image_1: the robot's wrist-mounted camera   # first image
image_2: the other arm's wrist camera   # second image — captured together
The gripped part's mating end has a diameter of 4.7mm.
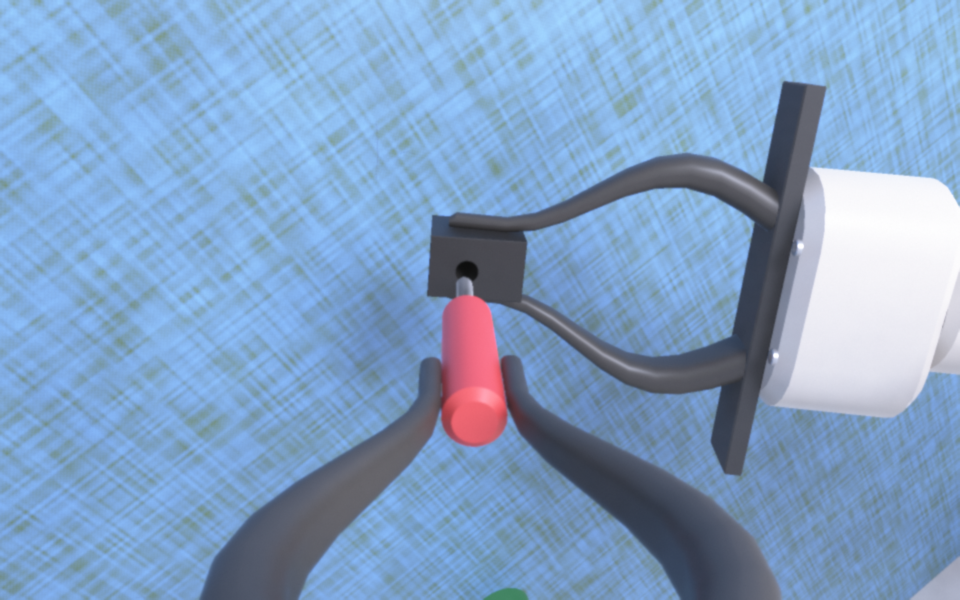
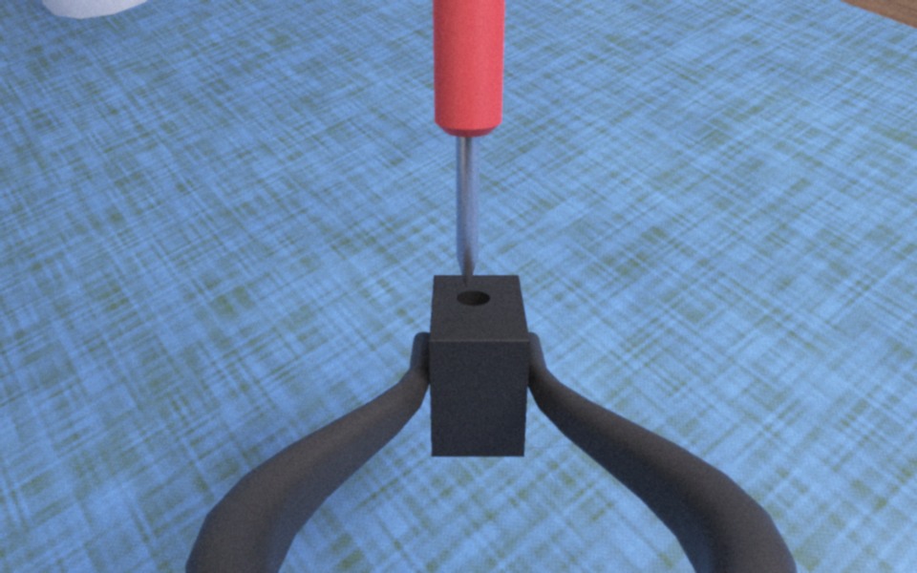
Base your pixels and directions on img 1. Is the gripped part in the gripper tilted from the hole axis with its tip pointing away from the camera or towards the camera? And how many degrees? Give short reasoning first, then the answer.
If it were straight, the gripped part would be seen about 17° from end-on
It's seen about 17° from end-on
Its rear end leans 17 - 17 = 0°
So: 0°
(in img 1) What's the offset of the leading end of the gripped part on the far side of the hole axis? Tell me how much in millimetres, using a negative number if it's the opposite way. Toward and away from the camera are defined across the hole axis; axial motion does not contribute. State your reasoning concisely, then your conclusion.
Img 1: tip at (463, 278), hole at (466, 271)
Img 2: tip at (467, 286), hole at (473, 298)
Let g be the gap along the axis, d the offset away from img 1's camera, and s the offset to the right in img 1
s ≈ -1.2 mm
In img 1 it looks 1.7 mm out along the axis: 0.29 g + 0.96 d + 0.01 s = 1.7
In img 2 it looks 2.4 mm out along the axis: 0.89 g - 0.08 d - 0.45 s = 2.4
Solving: g = 2.2 mm, d = 1.1 mm
So: 1.1
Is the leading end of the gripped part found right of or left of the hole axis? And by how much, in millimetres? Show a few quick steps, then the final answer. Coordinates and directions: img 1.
Tip at (463, 278), hole at (466, 271)
Gap along the axis ≈ 2.3 mm
Pushed straight in, it lands at (463, 275)
Its miss has a component of 3.9 px left
Scale that way ≈ 3.3 px/mm
Offset = 3.9 / 3.3 = 1.2 mm
So: 1.2 mm left
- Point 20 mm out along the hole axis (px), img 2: (474, 208)
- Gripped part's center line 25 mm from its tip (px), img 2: (467, 172)
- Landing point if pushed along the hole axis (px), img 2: (467, 296)
